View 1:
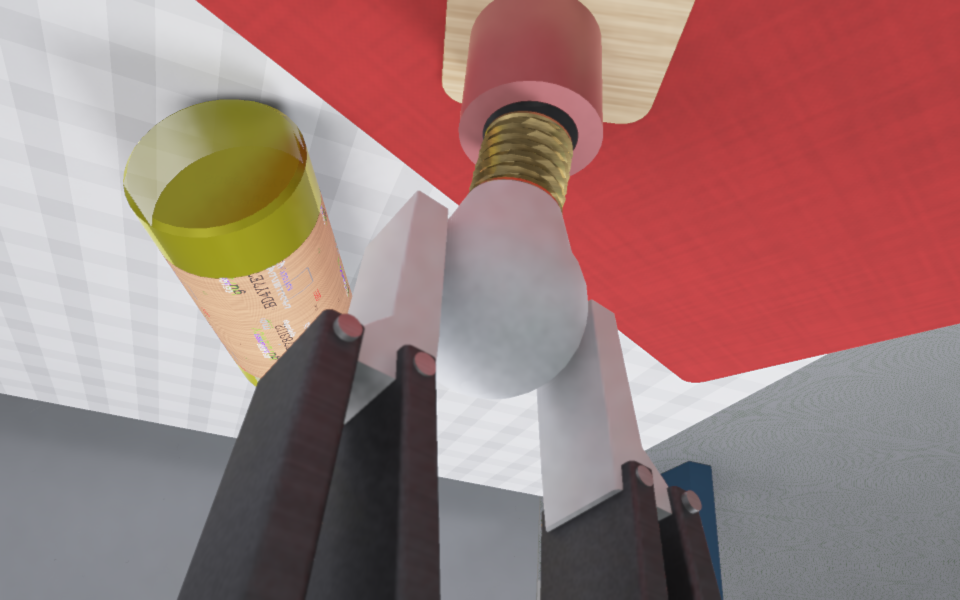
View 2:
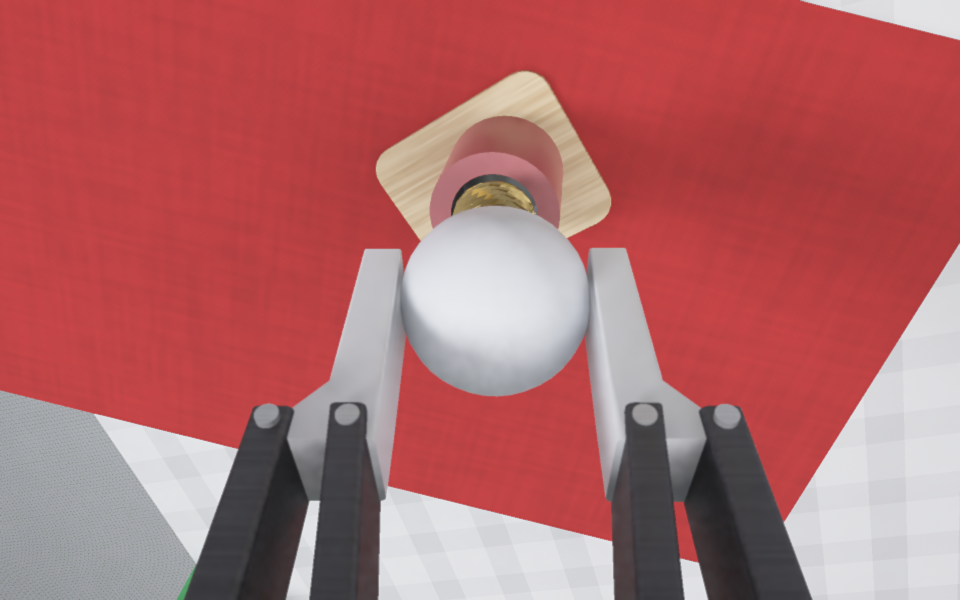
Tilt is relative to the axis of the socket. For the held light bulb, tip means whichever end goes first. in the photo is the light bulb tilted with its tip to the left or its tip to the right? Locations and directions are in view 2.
left
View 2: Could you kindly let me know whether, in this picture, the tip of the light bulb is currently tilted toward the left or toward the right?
The tip is tilted toward the left.
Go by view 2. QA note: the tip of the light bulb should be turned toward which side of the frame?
Right
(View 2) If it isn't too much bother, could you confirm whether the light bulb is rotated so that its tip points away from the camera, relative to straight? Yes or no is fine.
Yes
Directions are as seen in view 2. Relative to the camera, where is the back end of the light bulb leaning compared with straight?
Toward the camera
